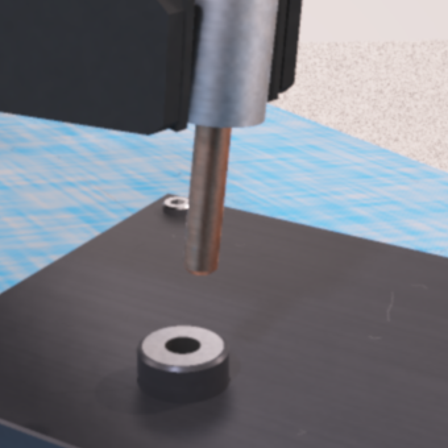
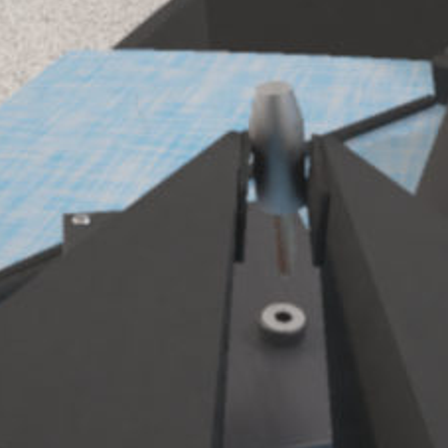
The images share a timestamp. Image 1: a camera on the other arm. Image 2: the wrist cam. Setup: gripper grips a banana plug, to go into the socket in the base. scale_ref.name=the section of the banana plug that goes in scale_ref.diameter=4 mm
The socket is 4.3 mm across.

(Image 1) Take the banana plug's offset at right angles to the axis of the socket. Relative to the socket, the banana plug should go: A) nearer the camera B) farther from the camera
B

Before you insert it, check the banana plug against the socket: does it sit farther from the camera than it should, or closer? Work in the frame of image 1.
Closer

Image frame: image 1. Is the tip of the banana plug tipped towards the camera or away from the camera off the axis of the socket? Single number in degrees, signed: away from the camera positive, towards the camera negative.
-5

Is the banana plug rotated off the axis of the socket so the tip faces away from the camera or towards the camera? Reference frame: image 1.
towards

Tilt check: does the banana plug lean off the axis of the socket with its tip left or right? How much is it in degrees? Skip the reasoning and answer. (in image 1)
left, 6°

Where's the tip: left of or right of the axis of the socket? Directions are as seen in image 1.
right

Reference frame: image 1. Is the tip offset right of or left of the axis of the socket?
right

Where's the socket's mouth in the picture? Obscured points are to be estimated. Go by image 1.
(182, 345)

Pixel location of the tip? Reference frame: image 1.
(199, 271)

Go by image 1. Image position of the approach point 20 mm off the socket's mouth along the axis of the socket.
(180, 187)

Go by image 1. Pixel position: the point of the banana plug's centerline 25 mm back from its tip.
(220, 51)

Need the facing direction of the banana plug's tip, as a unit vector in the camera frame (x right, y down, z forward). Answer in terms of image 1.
[-0.07, 0.95, 0.32]

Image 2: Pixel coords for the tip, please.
(287, 270)

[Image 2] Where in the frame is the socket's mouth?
(283, 317)

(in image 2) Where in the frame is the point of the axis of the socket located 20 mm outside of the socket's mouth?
(290, 243)

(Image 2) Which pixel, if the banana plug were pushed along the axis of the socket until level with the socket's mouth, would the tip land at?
(283, 308)

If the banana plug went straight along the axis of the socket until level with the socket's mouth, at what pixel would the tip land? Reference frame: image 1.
(200, 354)
